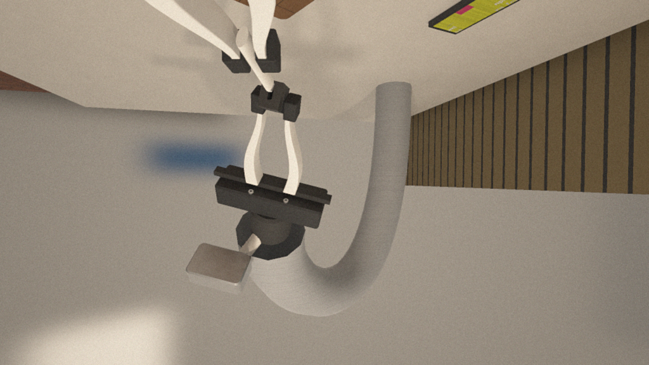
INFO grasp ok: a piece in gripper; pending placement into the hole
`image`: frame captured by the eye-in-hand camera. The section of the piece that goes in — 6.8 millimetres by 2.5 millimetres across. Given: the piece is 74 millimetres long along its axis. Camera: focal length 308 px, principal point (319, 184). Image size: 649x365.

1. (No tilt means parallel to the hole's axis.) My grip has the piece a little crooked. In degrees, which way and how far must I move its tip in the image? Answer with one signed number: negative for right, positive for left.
-4°
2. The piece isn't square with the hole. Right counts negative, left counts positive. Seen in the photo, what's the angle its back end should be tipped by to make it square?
4°
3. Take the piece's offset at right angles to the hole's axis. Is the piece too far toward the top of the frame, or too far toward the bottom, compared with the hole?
Too far toward the top
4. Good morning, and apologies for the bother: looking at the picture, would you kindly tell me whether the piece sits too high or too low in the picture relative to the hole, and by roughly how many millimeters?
Too high, by 3.3 mm
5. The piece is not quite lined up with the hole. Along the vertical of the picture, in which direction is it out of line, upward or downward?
Upward
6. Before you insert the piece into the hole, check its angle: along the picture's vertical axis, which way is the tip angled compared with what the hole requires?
Down
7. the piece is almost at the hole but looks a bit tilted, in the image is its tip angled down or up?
its tip is angled down.
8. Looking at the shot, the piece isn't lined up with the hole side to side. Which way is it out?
Right
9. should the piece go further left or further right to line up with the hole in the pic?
further left
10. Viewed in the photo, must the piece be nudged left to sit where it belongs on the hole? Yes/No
Yes
